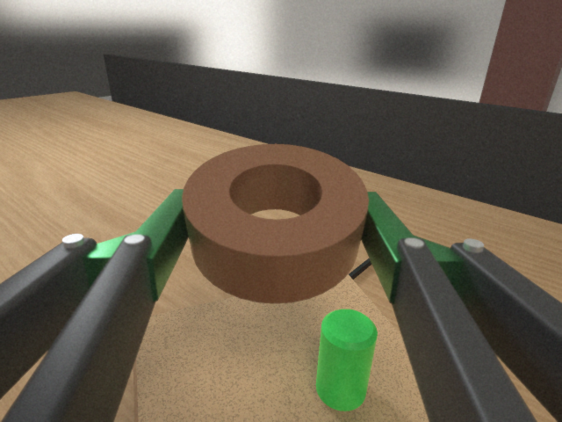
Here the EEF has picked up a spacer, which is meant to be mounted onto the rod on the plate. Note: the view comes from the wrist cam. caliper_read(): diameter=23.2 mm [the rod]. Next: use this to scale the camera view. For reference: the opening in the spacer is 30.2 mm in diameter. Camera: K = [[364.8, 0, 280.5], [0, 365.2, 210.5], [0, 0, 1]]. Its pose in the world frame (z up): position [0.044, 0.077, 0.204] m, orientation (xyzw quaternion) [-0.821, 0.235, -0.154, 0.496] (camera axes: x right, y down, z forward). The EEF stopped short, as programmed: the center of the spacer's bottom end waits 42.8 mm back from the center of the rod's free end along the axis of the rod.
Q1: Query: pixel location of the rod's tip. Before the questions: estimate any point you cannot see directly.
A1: (349, 324)
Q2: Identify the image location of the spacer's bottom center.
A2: (275, 235)
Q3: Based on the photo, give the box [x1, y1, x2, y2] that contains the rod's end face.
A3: [326, 308, 373, 342]
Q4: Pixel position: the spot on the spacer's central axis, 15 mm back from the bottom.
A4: (275, 203)
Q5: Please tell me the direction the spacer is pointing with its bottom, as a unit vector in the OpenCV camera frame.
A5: [-0.02, 0.77, 0.63]
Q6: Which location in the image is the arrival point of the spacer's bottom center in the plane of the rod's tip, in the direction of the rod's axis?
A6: (273, 324)
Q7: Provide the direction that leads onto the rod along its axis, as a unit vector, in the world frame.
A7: [0.00, 0.00, -1.00]
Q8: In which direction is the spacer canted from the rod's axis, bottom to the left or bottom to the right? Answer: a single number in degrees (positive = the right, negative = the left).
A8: -2
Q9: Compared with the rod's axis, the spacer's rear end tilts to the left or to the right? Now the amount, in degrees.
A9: 2° right
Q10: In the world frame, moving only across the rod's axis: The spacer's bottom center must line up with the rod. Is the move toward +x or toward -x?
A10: +x
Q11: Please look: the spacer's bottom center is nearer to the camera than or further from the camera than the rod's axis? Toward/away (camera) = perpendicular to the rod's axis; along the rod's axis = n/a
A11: nearer
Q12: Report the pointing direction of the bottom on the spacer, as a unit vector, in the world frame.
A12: [0.11, 0.18, -0.98]
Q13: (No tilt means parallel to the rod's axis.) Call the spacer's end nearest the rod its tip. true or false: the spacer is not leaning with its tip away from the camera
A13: false
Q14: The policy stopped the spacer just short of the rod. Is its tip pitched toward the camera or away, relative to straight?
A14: Its tip is pitched away from the camera.
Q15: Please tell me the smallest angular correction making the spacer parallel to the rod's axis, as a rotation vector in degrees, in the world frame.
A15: [-10, 6, 0]
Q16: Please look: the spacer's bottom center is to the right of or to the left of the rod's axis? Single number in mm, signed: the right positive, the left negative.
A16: -31.3
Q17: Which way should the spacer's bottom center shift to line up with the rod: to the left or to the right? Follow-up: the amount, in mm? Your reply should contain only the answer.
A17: 31.3 mm right
